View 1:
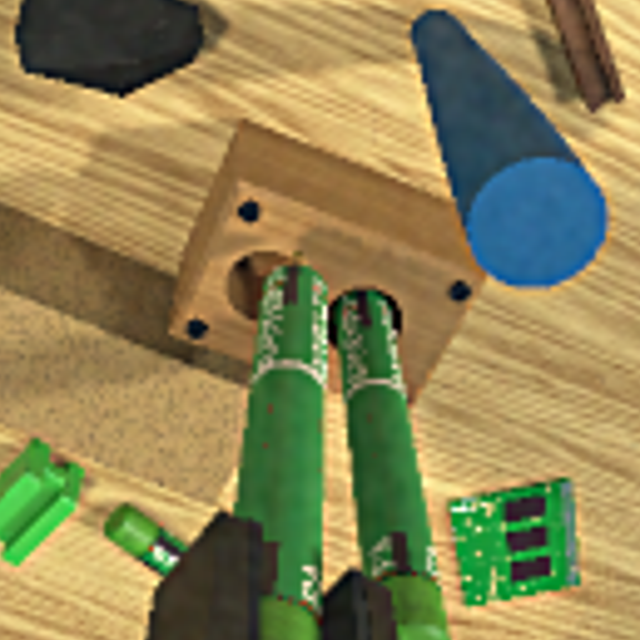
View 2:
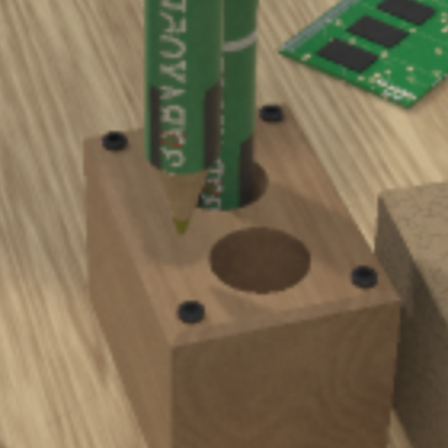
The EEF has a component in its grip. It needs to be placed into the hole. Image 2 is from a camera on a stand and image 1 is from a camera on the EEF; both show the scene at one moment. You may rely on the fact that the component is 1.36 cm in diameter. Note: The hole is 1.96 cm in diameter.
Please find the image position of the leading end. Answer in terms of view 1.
(298, 253)

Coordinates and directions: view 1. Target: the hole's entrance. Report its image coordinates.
(265, 287)

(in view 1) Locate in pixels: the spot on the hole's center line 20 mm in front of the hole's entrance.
(265, 328)

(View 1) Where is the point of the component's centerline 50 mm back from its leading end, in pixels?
(289, 362)

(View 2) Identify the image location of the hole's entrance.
(259, 259)

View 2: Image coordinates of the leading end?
(181, 233)

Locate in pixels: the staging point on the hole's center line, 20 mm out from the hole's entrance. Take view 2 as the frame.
(262, 177)

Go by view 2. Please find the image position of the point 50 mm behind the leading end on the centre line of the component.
(183, 18)

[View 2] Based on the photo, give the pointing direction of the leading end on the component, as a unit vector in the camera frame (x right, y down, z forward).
[-0.01, 0.74, 0.67]

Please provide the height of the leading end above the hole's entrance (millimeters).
8.9 mm

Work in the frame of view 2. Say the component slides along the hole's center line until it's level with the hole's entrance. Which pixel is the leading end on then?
(181, 269)

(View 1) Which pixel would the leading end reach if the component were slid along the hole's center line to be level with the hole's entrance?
(297, 236)

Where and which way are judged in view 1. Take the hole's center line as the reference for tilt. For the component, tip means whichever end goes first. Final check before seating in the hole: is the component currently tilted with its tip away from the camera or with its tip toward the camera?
It is tilted with its tip 2° away from the camera.

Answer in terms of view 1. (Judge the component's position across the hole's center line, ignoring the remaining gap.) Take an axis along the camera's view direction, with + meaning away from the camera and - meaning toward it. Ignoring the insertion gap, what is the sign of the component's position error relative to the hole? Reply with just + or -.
-

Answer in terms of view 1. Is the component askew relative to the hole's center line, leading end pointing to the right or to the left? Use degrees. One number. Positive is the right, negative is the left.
3

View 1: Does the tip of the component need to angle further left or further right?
Further left

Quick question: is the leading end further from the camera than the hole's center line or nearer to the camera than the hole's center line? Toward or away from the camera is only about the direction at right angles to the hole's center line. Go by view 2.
nearer

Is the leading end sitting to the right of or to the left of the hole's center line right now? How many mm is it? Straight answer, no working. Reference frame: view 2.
left, 14.9 mm

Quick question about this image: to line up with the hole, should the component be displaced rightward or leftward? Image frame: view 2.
It should be displaced rightward.
